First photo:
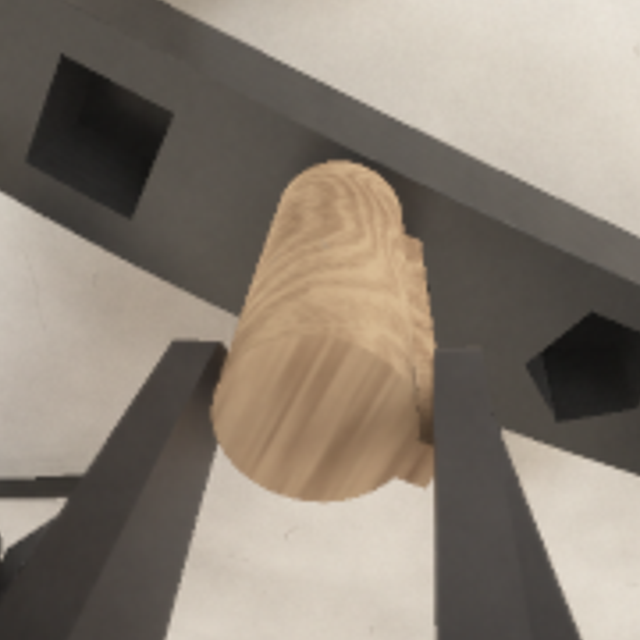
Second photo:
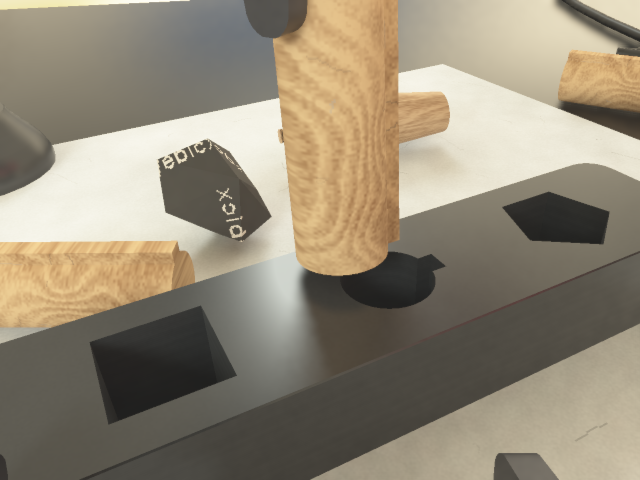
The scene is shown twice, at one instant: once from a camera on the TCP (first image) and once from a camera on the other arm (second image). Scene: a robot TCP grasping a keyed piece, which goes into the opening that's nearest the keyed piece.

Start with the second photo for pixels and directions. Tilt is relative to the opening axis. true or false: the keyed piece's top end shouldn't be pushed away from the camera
true

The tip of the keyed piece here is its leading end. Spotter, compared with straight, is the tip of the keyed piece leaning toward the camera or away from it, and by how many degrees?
Toward the camera, 5°

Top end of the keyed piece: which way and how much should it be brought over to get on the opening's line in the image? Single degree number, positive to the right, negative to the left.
2°

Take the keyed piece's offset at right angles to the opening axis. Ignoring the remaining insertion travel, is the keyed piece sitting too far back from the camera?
Yes.

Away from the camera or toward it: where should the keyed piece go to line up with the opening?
Toward it

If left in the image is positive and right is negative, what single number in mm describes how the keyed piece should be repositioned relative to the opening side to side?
-10.0 mm
